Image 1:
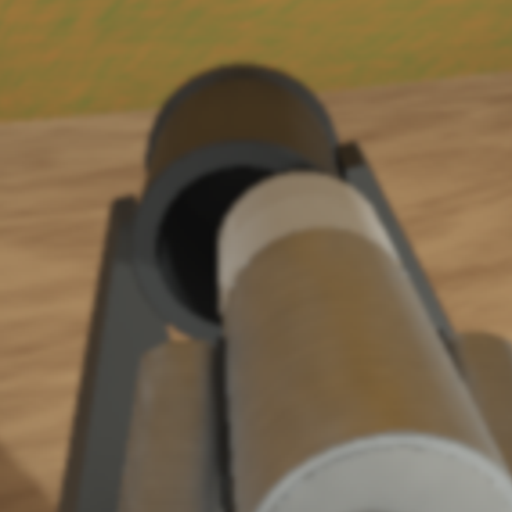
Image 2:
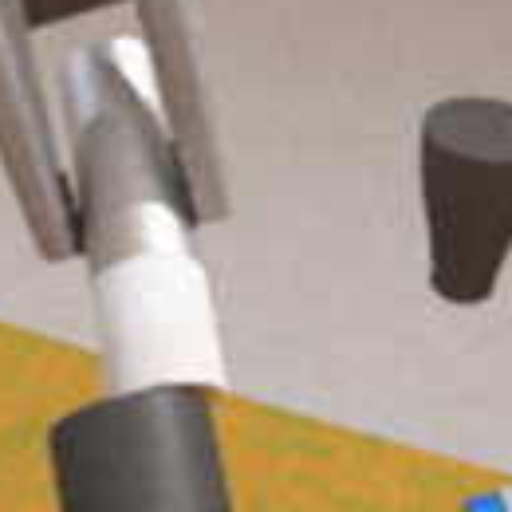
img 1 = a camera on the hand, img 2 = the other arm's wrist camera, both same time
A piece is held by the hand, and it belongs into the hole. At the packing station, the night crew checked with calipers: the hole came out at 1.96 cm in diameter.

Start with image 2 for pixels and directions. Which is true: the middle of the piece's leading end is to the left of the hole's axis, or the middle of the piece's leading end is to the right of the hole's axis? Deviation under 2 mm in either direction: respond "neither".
right
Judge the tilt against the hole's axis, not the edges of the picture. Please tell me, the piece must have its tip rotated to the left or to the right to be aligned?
To the right.
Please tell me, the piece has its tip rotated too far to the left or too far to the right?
Too far to the left.
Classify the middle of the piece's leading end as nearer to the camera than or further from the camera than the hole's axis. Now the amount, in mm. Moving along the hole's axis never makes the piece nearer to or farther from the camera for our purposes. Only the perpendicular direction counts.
1.0 mm nearer
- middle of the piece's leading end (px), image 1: [301, 250]
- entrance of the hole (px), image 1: [242, 248]
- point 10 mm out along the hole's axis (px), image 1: [242, 277]
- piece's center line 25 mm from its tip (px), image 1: [324, 332]
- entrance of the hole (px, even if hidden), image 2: [128, 421]
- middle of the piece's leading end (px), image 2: [167, 405]
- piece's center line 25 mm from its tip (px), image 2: [143, 262]
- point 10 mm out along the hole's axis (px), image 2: [116, 363]
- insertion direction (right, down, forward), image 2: [0.16, 0.83, -0.53]
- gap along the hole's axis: 1.0 mm
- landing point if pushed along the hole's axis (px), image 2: [169, 411]
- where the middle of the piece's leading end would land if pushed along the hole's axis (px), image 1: [300, 248]
